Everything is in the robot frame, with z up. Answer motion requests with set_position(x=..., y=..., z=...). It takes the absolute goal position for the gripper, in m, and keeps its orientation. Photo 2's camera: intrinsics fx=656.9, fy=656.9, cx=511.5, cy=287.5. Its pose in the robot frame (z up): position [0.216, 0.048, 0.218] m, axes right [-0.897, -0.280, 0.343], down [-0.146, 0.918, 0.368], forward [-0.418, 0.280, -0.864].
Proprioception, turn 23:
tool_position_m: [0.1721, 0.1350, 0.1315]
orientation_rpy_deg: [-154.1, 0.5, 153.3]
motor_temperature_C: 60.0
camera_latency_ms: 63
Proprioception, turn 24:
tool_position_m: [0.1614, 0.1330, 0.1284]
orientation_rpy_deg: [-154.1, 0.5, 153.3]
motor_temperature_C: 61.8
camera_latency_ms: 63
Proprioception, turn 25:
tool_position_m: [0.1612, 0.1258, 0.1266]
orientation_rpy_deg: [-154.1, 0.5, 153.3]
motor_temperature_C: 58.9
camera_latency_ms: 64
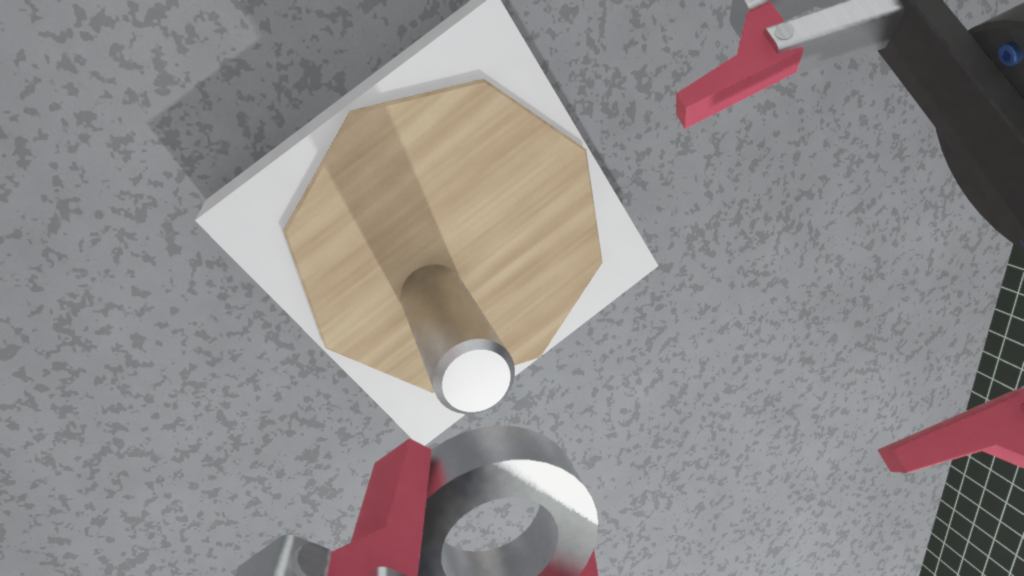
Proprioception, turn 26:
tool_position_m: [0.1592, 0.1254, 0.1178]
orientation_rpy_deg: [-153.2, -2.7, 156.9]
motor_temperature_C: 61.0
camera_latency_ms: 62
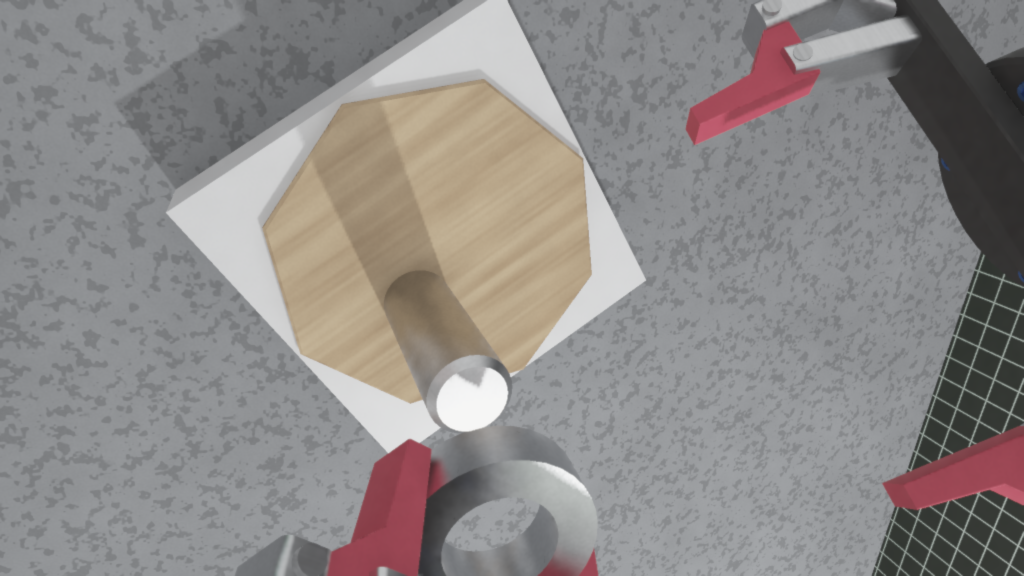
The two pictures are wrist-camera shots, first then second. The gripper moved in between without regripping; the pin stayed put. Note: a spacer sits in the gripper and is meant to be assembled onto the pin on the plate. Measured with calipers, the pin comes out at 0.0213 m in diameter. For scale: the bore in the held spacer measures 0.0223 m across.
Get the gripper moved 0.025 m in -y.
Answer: set_position(x=0.1592, y=0.1004, z=0.1178)

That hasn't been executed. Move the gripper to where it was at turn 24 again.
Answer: set_position(x=0.1614, y=0.1330, z=0.1284)
